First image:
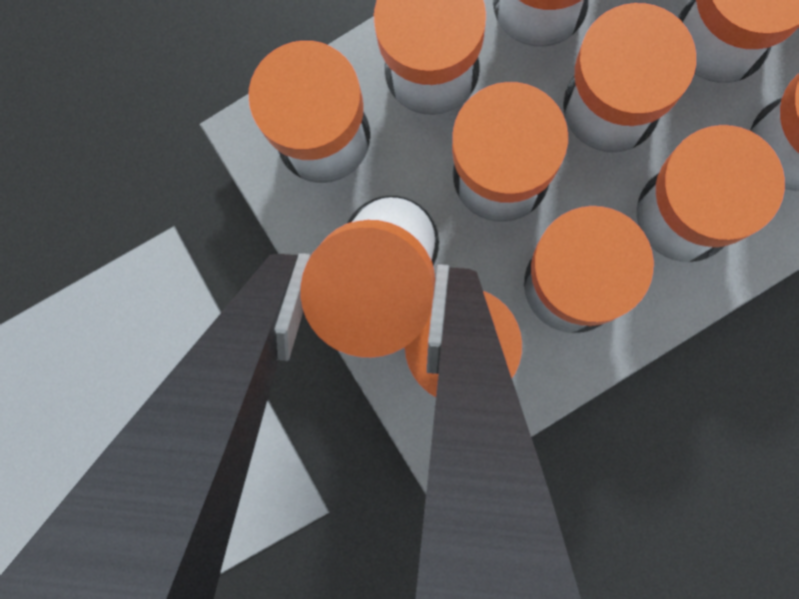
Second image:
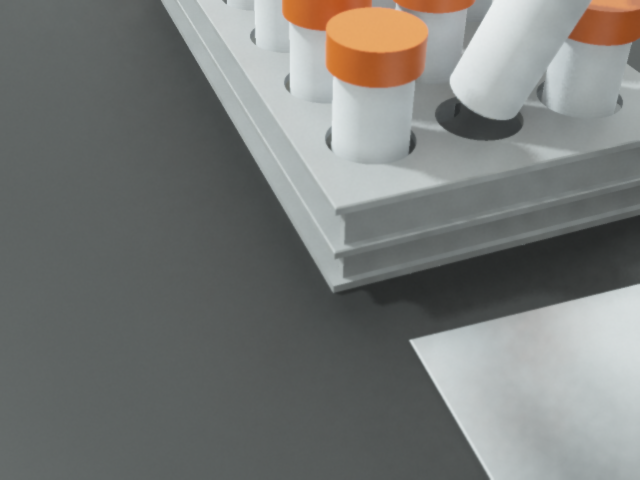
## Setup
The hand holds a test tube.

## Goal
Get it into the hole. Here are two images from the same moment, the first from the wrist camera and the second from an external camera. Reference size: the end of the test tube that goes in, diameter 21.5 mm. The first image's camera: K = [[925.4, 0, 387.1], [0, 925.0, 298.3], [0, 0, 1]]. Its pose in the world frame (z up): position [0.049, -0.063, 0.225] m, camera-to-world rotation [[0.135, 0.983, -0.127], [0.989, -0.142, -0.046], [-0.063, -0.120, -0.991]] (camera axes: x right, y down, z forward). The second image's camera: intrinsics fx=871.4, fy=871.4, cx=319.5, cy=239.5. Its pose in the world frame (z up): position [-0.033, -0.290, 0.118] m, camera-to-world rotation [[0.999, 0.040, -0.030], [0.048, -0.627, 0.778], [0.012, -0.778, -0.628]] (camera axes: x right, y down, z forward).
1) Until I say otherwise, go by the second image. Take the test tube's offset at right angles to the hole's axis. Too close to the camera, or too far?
Too far.
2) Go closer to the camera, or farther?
Closer.
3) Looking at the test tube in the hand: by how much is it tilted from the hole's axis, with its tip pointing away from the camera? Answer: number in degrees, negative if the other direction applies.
1
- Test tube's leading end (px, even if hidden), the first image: (392, 239)
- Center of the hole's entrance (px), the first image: (390, 243)
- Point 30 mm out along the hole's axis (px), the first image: (382, 219)
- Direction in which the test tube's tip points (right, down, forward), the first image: [0.09, -0.24, 0.97]
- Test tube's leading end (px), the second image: (482, 97)
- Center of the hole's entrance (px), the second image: (479, 117)
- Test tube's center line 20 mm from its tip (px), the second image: (517, 39)
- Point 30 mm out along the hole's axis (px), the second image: (493, 19)
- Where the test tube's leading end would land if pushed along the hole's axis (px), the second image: (479, 115)
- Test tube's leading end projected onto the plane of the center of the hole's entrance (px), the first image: (393, 243)
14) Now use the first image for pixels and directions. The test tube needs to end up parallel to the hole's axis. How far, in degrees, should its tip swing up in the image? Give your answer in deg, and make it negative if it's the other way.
-21
